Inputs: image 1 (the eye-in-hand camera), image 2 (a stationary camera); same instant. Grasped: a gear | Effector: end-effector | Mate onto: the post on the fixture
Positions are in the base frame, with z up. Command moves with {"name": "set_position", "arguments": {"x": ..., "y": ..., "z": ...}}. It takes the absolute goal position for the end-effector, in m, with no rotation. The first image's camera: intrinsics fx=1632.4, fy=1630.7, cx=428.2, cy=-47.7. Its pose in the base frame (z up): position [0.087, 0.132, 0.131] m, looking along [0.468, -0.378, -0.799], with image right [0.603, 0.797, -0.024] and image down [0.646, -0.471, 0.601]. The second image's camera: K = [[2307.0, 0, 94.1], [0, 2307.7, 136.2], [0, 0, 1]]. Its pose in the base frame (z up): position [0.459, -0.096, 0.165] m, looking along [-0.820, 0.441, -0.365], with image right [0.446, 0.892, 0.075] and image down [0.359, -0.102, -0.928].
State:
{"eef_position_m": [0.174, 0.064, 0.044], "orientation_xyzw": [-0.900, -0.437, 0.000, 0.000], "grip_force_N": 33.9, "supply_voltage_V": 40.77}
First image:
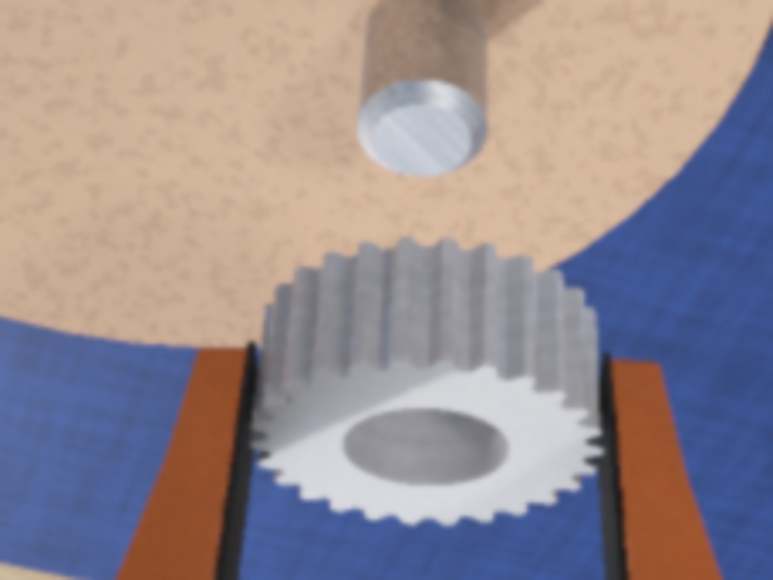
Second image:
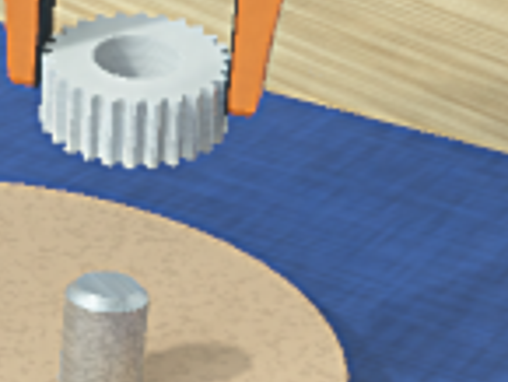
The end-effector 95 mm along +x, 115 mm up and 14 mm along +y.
{"name": "set_position", "arguments": {"x": 0.269, "y": 0.078, "z": 0.159}}
